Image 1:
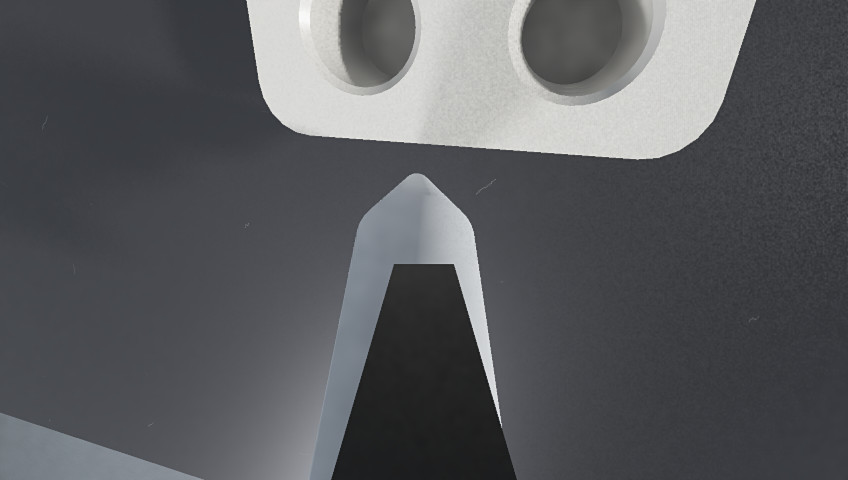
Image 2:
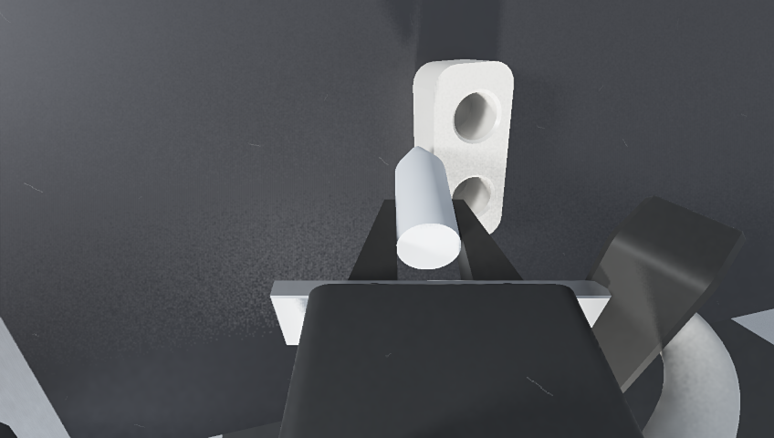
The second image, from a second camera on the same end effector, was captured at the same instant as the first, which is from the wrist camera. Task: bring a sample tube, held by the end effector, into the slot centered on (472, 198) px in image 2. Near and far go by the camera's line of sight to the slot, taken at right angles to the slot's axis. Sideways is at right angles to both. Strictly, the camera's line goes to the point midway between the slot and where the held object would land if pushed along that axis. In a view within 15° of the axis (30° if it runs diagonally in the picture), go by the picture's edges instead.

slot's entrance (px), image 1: x=582, y=28
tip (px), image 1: x=416, y=183
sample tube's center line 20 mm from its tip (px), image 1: x=415, y=244
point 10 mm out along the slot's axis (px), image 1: x=589, y=26
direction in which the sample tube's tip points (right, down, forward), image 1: [0.00, -0.66, 0.75]
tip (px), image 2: x=417, y=151
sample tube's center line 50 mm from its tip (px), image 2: x=425, y=219
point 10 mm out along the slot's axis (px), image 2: x=481, y=205
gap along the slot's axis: 1 mm
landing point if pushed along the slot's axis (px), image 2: x=416, y=150
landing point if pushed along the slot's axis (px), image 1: x=418, y=182
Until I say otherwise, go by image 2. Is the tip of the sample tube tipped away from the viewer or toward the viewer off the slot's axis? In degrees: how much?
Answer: away, 2°
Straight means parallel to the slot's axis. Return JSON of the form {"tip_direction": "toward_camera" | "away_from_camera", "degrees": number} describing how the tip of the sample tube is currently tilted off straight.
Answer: {"tip_direction": "away_from_camera", "degrees": 2}
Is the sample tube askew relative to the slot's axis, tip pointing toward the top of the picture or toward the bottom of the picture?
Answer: up
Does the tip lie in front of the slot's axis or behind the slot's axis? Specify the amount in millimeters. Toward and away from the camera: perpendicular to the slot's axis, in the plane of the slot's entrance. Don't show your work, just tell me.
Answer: in front, 43 mm
